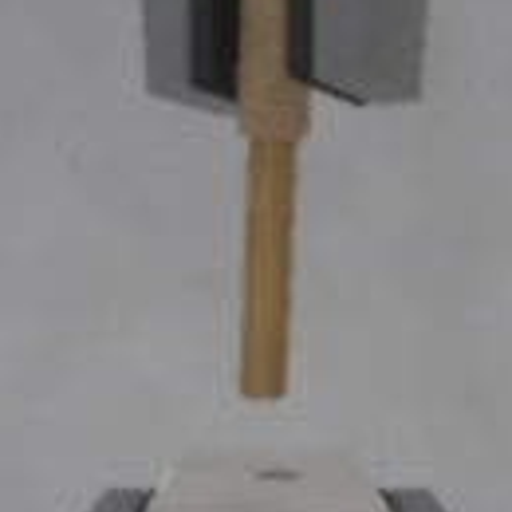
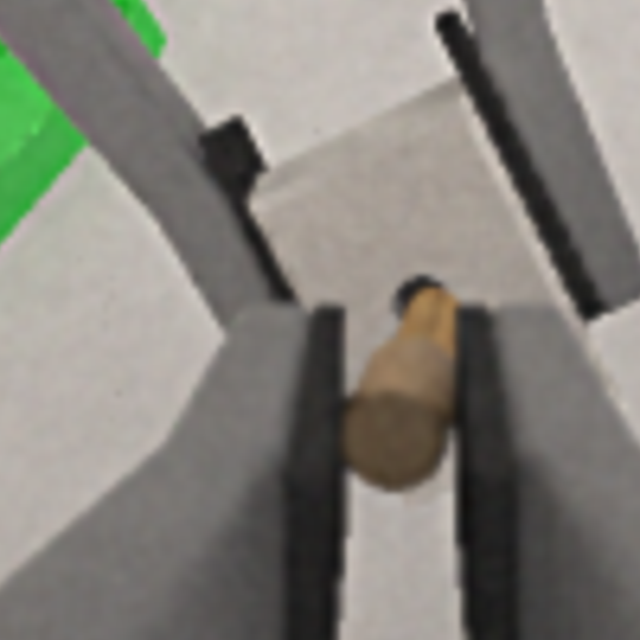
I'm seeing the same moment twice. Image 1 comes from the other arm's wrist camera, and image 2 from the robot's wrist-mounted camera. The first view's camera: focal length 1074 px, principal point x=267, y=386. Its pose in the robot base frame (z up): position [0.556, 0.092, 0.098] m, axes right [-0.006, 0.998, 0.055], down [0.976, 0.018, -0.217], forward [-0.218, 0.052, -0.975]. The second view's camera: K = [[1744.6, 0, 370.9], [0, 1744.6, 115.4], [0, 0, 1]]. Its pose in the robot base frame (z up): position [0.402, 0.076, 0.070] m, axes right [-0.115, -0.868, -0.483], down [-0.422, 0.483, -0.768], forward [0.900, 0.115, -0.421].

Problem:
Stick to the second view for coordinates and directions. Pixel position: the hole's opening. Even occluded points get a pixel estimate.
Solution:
x=421, y=303
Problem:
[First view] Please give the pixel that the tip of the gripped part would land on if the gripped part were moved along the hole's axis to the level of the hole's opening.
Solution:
x=262, y=475
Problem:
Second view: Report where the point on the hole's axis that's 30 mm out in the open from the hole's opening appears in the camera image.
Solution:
x=426, y=407
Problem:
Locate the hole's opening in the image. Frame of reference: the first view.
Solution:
x=277, y=474
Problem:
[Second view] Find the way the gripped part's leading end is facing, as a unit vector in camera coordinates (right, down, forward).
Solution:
[0.10, -0.08, 0.99]
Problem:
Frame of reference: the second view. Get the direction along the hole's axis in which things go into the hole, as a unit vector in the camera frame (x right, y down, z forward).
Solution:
[0.02, -0.16, 0.99]
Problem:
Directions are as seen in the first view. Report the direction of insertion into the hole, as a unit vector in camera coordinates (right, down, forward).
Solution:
[0.00, 1.00, 0.09]
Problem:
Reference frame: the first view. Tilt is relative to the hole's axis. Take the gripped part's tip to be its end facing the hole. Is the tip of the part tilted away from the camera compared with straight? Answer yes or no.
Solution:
yes
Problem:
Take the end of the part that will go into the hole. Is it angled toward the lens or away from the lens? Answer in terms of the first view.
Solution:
Away from the lens
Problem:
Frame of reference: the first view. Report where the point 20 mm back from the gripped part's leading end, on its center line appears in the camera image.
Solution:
x=270, y=201
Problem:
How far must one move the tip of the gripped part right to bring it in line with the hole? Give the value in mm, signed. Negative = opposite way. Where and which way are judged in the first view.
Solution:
1.6
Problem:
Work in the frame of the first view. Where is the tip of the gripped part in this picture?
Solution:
x=262, y=396
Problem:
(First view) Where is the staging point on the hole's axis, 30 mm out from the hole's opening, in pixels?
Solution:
x=277, y=186
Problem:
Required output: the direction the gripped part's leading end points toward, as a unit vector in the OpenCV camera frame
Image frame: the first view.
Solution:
[-0.04, 0.98, 0.20]
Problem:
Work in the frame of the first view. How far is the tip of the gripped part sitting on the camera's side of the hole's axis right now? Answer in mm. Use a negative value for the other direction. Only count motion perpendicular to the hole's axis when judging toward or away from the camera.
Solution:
0.6
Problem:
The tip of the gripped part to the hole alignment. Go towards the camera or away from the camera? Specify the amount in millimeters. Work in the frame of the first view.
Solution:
0.6 mm away
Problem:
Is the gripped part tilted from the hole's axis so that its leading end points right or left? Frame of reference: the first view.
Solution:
Left
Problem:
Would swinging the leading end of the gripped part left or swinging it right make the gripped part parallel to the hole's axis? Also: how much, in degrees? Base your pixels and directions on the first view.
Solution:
2° right
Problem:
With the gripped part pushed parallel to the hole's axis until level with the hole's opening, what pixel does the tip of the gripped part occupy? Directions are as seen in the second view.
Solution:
x=434, y=290
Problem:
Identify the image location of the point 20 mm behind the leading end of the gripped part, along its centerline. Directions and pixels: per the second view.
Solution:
x=418, y=364
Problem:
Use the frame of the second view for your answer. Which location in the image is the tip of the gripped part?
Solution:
x=436, y=315
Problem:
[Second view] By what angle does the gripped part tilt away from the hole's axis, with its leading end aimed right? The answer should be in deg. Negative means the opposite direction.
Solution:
5
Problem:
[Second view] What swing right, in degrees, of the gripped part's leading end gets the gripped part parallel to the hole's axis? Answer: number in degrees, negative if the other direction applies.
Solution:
-5
